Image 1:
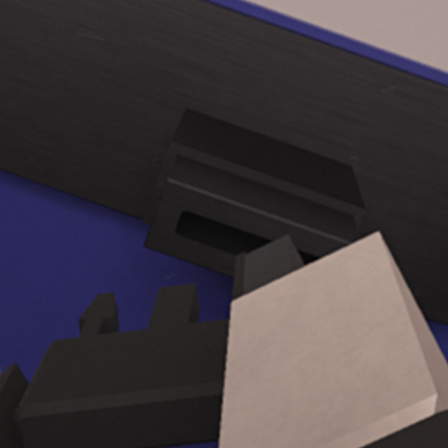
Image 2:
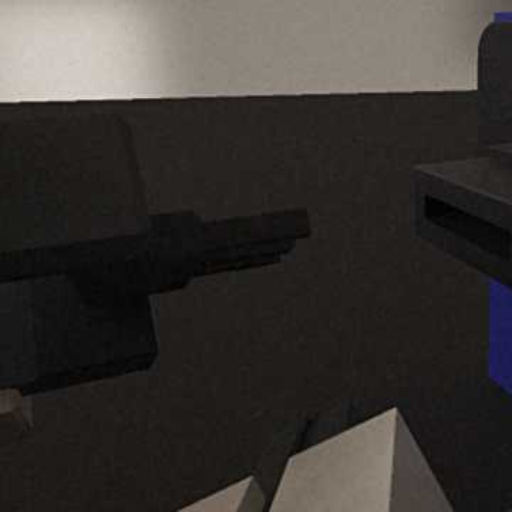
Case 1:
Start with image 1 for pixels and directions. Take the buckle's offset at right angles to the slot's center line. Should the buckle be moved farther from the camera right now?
Yes

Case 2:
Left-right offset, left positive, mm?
10.7 mm

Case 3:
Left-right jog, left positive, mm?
-10.7 mm

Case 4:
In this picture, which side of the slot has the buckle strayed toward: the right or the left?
It has strayed toward the left.

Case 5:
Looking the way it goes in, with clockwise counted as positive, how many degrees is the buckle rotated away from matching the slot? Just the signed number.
-28

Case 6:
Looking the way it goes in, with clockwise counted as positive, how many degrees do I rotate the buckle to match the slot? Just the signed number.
+28

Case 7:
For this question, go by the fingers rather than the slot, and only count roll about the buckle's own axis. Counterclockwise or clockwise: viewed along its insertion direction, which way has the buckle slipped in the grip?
It has slipped clockwise in the grip.
